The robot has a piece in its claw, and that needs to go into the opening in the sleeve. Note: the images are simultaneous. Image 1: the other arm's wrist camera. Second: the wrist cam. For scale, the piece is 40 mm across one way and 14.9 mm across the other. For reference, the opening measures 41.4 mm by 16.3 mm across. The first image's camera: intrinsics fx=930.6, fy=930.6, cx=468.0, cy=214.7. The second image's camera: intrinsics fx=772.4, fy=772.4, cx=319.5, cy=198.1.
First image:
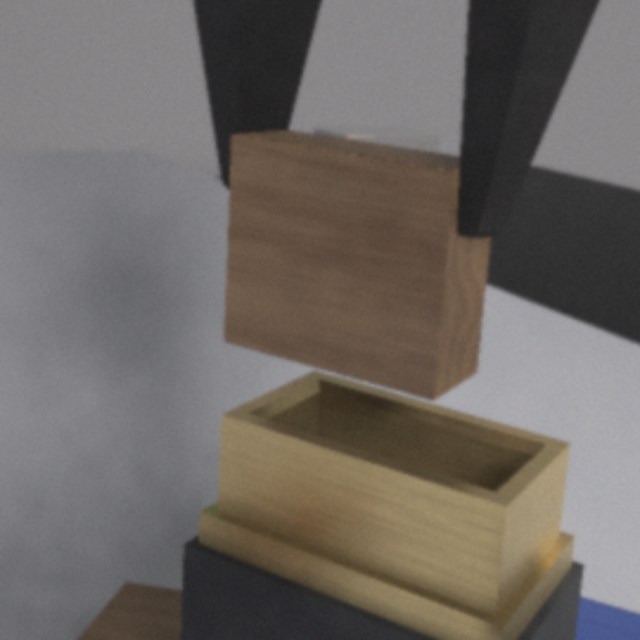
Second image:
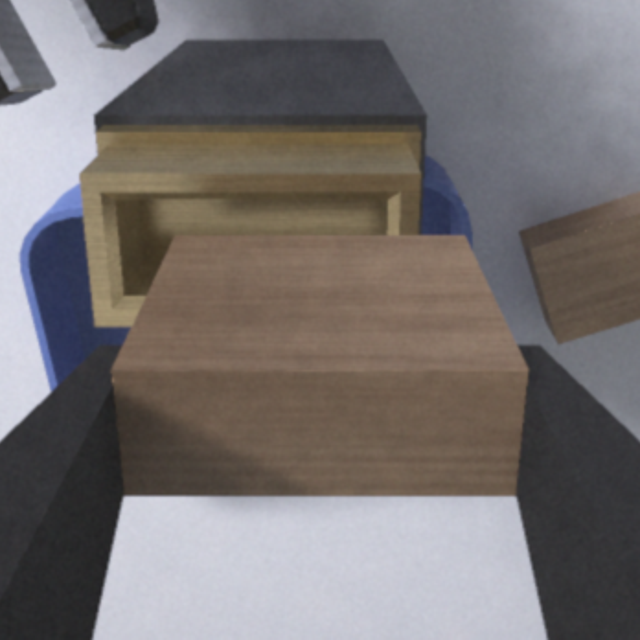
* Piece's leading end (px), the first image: (349, 357)
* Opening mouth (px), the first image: (396, 428)
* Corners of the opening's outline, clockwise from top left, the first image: (261, 412), (320, 383), (534, 445), (491, 485)
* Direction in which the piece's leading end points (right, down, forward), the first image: [-0.09, 0.98, 0.19]
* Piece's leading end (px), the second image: (320, 283)
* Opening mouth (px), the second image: (252, 252)
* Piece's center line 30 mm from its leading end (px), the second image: (320, 407)
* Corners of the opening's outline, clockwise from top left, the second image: (112, 202), (389, 202), (386, 301), (121, 301)
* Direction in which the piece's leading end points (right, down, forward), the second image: [0.00, -0.33, 0.94]
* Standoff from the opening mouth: 9.5 mm
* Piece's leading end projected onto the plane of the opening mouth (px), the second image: (320, 257)
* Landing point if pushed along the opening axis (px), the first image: (345, 411)
